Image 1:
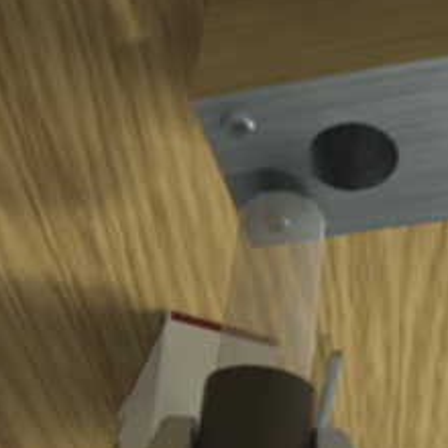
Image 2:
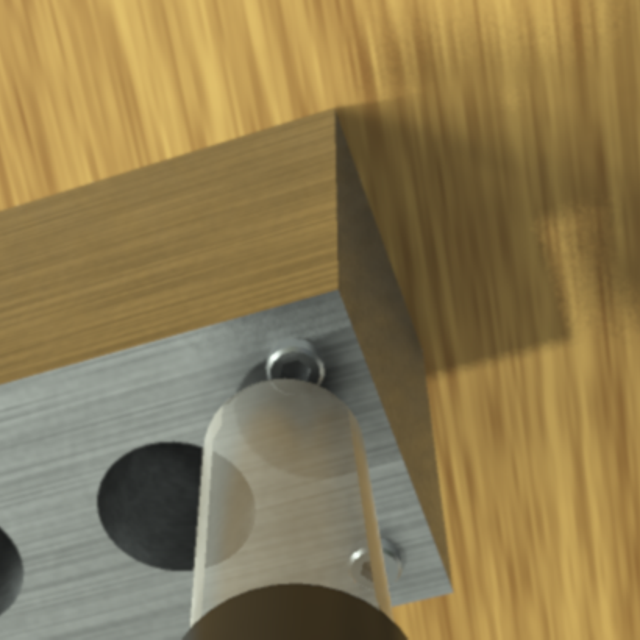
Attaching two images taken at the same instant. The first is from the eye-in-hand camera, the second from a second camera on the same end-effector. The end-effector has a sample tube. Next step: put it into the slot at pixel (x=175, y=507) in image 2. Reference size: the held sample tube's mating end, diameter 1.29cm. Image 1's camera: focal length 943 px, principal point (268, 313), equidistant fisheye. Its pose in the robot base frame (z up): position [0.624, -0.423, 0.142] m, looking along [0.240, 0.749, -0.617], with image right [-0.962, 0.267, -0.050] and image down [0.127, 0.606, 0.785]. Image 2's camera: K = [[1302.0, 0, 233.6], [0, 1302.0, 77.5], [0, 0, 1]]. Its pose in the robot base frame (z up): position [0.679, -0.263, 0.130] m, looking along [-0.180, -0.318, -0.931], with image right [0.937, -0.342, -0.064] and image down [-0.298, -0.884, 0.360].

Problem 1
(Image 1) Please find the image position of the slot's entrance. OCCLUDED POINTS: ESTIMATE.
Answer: (352, 157)
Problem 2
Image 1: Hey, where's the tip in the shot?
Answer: (282, 214)
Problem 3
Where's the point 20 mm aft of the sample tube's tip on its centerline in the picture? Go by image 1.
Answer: (268, 328)
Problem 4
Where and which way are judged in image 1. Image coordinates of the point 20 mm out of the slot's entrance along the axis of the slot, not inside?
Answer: (353, 258)
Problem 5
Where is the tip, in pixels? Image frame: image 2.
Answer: (283, 447)
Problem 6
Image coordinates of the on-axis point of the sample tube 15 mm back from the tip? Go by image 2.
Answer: (288, 554)
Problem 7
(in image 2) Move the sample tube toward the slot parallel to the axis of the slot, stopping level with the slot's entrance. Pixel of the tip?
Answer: (285, 419)
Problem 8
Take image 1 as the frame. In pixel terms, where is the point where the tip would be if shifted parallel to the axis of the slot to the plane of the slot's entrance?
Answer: (283, 197)
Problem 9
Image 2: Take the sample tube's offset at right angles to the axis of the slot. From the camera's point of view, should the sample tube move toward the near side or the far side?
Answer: Toward the far side.
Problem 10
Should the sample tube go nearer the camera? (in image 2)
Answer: No
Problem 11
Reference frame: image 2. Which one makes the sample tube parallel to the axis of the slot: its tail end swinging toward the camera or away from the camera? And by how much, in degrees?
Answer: 9° away
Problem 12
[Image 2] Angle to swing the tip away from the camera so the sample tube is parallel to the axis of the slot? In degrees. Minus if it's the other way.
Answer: -9
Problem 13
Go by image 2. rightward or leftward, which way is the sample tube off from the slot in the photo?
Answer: rightward
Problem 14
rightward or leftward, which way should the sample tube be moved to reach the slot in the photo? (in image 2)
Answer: leftward
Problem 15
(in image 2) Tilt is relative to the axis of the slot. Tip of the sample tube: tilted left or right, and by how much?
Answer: Left by 2°
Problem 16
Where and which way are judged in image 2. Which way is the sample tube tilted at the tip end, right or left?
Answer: Left
